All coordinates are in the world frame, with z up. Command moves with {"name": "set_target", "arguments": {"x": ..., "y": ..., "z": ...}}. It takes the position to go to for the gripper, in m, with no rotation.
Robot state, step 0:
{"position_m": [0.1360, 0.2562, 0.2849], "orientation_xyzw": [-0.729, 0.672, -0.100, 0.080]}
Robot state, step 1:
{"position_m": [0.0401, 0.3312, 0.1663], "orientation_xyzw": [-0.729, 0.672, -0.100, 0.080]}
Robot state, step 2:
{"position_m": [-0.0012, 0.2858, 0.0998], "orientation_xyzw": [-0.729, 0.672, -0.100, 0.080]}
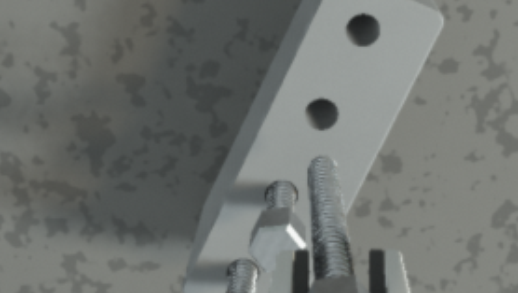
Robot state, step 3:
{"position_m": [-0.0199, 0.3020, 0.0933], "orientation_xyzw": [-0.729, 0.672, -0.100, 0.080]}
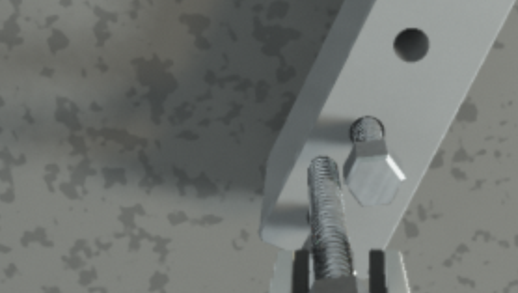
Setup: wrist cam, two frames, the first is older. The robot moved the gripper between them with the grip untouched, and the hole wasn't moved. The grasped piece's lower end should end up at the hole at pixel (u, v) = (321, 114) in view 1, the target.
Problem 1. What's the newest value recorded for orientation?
[-0.729, 0.672, -0.100, 0.080]
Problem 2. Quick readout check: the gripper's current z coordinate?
0.0933 m
